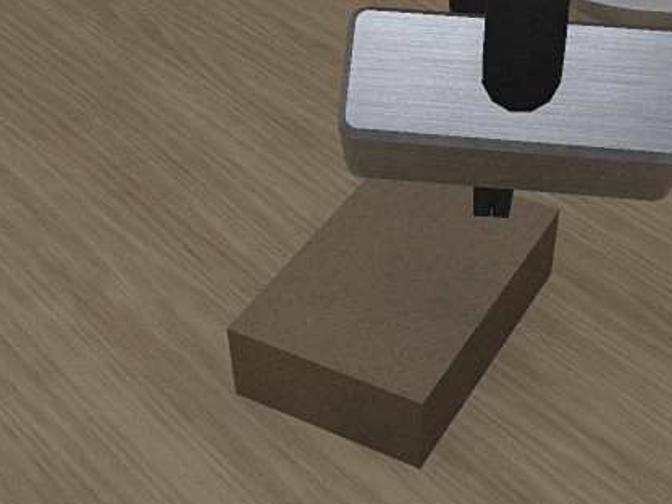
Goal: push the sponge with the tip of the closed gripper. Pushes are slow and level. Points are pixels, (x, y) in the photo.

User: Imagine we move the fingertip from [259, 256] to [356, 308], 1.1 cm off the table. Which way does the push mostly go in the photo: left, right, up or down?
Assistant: right

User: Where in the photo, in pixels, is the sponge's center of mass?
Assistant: [401, 299]

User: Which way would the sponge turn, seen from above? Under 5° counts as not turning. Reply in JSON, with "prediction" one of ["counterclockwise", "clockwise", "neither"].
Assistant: {"prediction": "counterclockwise"}
